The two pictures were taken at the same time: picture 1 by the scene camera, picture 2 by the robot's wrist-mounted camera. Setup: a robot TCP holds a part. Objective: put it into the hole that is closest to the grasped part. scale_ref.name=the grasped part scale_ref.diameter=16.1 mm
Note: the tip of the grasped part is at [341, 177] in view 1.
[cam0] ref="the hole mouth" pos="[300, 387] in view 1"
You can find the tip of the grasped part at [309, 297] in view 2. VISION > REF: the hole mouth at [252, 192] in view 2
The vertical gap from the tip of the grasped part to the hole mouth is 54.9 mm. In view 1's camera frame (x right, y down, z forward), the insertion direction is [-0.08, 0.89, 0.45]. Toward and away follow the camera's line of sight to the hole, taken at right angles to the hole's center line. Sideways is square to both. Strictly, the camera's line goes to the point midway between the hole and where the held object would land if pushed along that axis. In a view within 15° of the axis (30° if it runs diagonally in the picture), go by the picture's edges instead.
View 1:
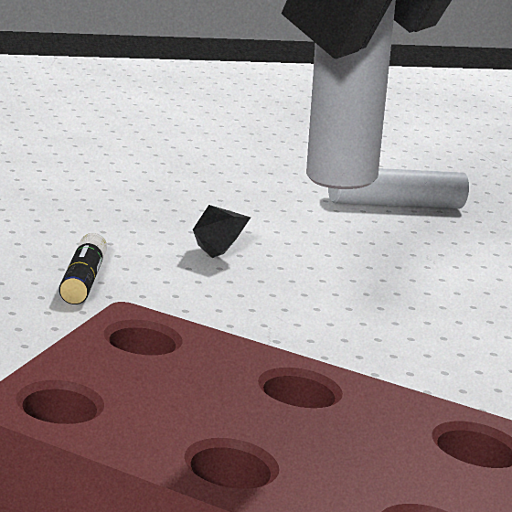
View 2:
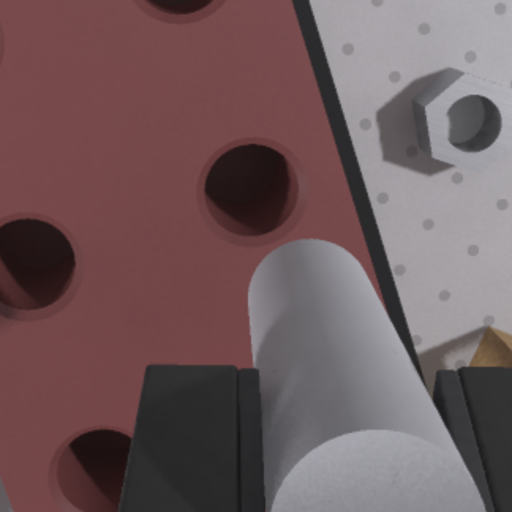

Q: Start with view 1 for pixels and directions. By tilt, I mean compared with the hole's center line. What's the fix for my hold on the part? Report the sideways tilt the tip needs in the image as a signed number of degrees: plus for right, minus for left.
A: -6°
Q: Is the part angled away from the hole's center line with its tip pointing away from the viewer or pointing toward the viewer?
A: away
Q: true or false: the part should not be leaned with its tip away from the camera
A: true
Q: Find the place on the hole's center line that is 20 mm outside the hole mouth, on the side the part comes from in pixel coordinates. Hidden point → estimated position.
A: [314, 314]
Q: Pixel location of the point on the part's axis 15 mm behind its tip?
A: [347, 114]
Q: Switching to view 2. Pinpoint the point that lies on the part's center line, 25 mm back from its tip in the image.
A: [329, 367]
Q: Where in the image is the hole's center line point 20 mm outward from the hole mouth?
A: [268, 222]
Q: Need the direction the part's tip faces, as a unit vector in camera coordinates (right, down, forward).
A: [0.05, -0.08, 1.00]
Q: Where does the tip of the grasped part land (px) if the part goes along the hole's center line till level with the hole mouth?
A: [253, 193]
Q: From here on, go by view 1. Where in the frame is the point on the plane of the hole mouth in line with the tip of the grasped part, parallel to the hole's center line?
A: [300, 387]
